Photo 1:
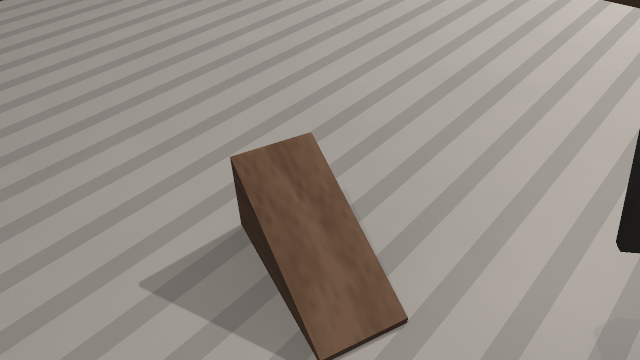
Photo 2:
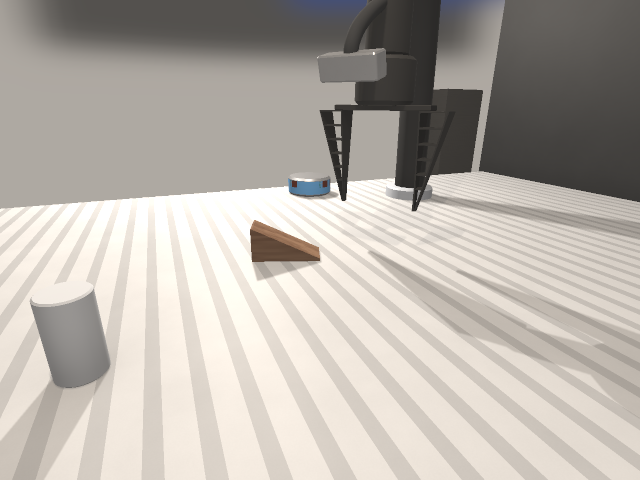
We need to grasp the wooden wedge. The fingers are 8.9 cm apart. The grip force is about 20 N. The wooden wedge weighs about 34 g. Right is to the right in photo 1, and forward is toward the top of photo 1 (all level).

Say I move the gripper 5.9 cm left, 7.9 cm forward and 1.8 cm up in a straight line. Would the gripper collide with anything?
No.
